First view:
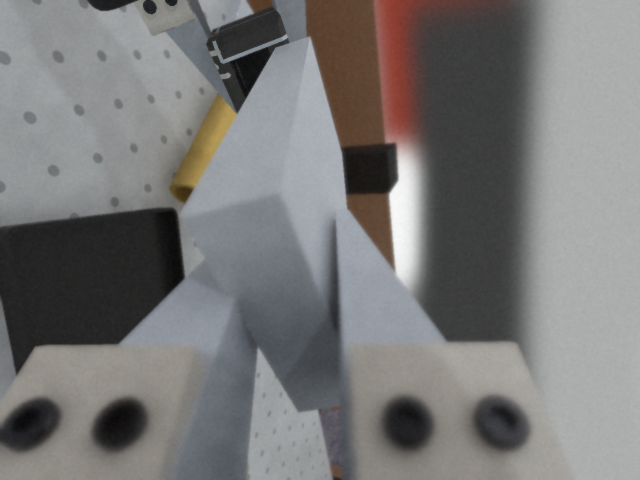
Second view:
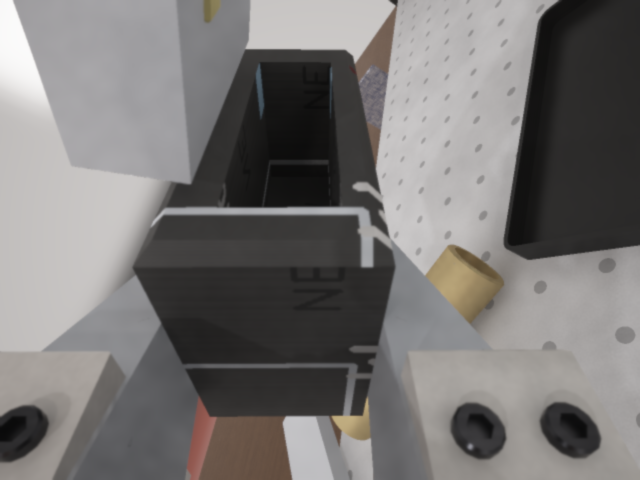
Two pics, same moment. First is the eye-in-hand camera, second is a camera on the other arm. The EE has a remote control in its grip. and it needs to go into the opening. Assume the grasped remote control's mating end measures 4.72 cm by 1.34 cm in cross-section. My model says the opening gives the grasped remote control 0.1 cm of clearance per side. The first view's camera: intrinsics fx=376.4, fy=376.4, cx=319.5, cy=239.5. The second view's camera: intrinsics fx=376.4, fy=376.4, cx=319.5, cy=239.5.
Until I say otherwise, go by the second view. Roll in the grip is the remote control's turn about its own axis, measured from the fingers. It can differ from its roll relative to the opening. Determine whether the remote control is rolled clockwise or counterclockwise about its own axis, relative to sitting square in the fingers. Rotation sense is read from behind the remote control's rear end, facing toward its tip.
counterclockwise
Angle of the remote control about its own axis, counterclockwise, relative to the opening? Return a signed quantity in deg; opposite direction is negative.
-1
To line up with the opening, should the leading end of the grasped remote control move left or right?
right
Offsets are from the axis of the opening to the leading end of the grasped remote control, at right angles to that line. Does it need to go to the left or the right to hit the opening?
right
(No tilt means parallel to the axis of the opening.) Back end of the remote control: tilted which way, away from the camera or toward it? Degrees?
Toward the camera, 4°
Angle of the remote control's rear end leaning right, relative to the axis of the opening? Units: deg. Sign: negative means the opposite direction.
+10
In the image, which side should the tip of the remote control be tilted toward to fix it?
Right
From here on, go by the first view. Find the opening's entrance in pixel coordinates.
(272, 115)
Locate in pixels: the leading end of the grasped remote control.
(311, 104)
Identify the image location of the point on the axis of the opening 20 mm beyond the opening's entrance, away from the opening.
(276, 132)
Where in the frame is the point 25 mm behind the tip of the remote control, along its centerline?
(309, 126)
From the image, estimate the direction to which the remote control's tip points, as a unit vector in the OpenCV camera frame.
[0.01, -0.59, 0.81]
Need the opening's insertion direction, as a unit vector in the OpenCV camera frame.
[-0.17, -0.57, 0.80]
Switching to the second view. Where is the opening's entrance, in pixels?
(289, 114)
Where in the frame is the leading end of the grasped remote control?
(185, 86)
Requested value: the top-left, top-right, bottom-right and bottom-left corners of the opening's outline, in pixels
(259, 62), (330, 62), (342, 207), (216, 207)
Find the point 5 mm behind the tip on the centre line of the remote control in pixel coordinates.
(182, 54)
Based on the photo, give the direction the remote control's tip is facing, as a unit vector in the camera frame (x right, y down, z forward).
[-0.18, 0.67, 0.72]
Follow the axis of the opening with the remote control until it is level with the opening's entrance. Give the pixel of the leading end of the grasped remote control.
(192, 115)
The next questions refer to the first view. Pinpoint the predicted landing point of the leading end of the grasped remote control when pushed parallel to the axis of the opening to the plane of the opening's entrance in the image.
(309, 101)
